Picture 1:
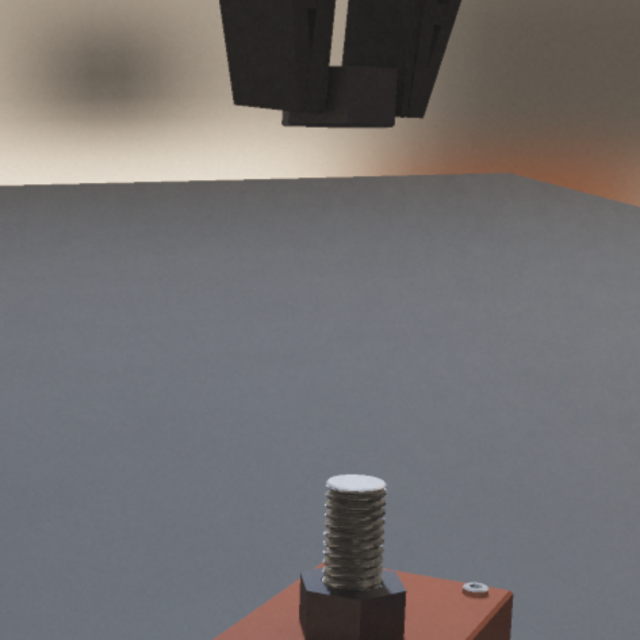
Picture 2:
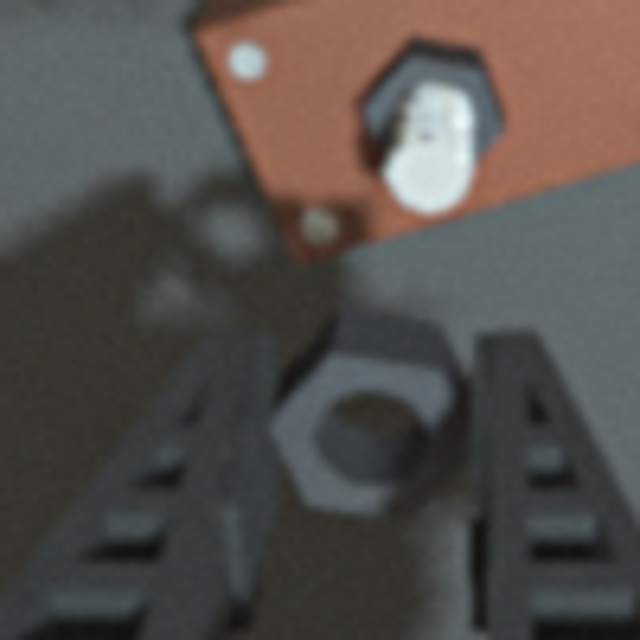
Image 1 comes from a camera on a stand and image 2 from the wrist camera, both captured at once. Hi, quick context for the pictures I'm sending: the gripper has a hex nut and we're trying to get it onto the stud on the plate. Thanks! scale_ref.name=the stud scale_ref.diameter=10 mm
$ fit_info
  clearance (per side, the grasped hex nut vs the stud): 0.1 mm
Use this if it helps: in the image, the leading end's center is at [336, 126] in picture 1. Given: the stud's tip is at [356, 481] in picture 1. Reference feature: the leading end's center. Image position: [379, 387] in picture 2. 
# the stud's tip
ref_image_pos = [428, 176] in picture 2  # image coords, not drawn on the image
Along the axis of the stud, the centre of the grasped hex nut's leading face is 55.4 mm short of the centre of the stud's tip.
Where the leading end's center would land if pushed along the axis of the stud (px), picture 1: [324, 478]
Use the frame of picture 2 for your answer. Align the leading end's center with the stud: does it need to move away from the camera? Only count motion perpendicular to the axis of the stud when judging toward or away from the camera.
Yes
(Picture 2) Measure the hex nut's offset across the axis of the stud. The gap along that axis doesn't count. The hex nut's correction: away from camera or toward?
Away from the camera.
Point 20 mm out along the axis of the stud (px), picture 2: [421, 254]
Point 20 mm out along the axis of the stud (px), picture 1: [361, 358]
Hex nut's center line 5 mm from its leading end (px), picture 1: [338, 93]
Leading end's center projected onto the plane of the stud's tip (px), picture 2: [409, 140]
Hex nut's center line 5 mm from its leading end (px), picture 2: [375, 417]
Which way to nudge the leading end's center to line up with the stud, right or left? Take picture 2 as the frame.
Right
